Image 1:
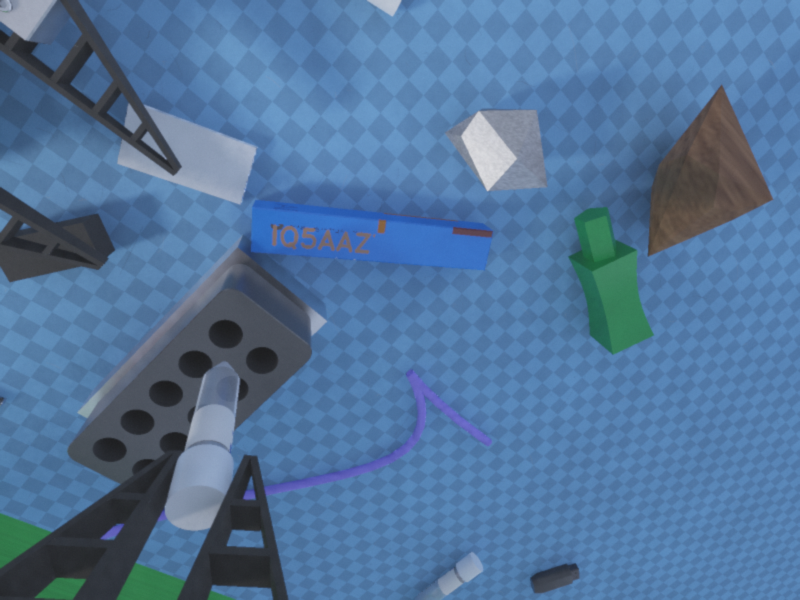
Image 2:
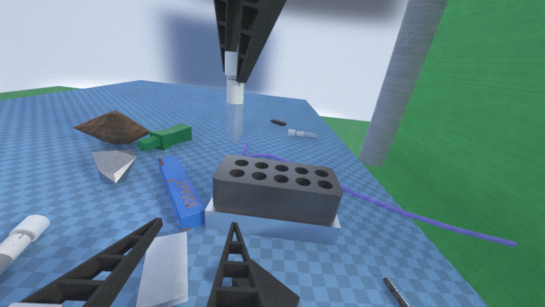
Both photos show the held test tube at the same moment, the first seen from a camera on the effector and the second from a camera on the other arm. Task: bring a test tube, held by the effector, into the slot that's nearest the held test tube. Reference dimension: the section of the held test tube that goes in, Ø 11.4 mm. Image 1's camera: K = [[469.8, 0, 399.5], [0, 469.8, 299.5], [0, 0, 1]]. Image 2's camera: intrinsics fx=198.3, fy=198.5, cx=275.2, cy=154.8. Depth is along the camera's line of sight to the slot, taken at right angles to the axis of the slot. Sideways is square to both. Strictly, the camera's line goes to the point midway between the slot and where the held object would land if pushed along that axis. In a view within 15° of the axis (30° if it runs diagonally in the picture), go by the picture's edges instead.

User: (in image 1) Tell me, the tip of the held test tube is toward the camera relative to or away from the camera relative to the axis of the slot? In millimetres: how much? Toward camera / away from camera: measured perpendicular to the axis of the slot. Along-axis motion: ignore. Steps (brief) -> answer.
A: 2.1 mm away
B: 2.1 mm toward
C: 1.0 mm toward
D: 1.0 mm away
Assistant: Image 1: tip at [224, 364], slot at [225, 334]
Image 2: tip at [234, 143], slot at [237, 172]
Let g be the gap along the axis, d the offset away from image 1's camera, and s the offset to the right in image 1
s ≈ 2.7 mm
In image 1 it looks 10.3 mm out along the axis: 0.48 g + 0.88 d - 0.01 s = 10.3
In image 2 it looks 22.9 mm out along the axis: 0.86 g + 0.12 d + 0.5 s = 22.9
Solving: g = 25.4 mm, d = -2.1 mm
=> B
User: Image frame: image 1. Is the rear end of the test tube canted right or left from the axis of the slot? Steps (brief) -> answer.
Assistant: Tip at [224, 364]
50 mm back along its center line: [205, 468]
If it were straight, that would be at [194, 468]
The difference has a component of 10.5 px right
At about 4.17 px/mm, that's 10.5 / 4.17 = 2.5 mm
Its rear end leans asin(2.5 / 50) = 3° that way, so its tip points left
=> Right
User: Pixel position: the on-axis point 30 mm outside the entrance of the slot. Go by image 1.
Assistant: [212, 375]
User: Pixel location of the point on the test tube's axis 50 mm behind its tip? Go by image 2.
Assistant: [235, 73]
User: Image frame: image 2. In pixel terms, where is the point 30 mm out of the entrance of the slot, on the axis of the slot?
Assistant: [238, 139]
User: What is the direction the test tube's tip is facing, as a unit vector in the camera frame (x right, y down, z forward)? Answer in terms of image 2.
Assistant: [-0.09, 0.92, 0.39]
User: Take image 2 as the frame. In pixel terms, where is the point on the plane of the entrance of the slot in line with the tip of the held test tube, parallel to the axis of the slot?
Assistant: [233, 171]
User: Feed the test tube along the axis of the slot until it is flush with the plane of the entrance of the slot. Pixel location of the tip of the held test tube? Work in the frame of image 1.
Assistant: [234, 331]
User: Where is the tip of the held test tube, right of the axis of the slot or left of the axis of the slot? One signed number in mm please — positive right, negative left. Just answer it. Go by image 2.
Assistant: -2.7
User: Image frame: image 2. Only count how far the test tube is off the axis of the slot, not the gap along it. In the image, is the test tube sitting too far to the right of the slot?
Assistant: No
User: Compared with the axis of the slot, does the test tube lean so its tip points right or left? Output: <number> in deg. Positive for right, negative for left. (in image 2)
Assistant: +1
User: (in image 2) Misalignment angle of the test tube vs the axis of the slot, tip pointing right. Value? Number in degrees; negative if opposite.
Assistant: +1
